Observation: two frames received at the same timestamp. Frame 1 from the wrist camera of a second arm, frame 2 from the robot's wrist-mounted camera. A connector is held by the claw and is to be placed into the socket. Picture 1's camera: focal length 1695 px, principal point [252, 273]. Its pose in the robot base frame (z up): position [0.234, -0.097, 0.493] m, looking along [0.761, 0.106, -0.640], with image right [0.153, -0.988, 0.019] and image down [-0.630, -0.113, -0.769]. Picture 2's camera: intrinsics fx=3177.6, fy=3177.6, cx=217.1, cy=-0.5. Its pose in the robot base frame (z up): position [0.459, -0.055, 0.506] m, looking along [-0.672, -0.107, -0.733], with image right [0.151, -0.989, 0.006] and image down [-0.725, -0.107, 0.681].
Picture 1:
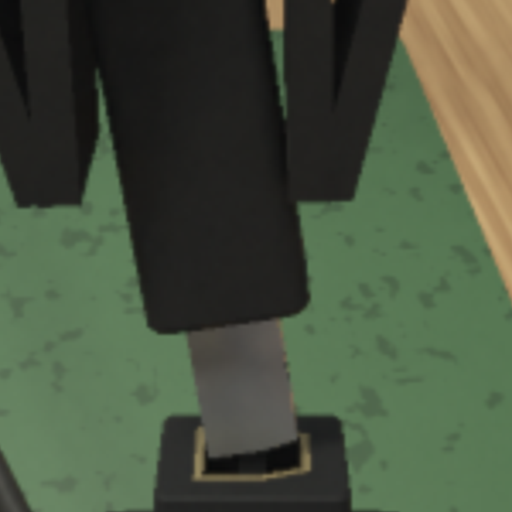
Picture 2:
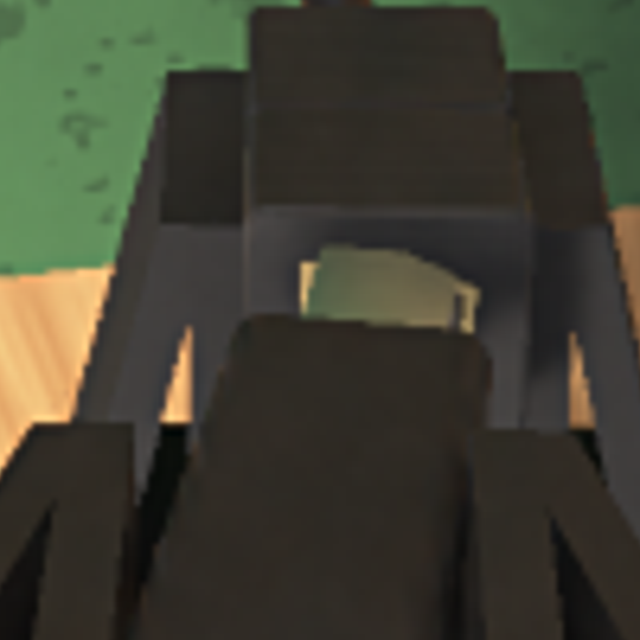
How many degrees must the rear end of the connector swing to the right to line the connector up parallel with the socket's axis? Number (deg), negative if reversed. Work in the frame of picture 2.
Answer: +9

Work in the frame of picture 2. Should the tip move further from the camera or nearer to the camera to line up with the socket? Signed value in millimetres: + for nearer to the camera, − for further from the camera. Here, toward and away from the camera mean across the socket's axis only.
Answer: -2.2

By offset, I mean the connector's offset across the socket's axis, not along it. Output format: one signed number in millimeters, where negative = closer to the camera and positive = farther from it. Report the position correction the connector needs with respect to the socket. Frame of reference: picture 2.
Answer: 2.2
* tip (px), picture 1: [253, 433]
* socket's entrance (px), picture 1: [252, 452]
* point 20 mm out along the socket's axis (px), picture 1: [252, 220]
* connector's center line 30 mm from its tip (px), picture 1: [193, 85]
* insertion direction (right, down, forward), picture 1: [0.00, 0.95, 0.33]
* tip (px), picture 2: [389, 315]
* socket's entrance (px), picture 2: [386, 345]
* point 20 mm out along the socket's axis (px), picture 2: [401, 543]
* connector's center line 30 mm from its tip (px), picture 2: [309, 625]
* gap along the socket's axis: 0.7 mm
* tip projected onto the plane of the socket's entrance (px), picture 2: [389, 309]
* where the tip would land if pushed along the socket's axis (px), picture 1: [253, 441]
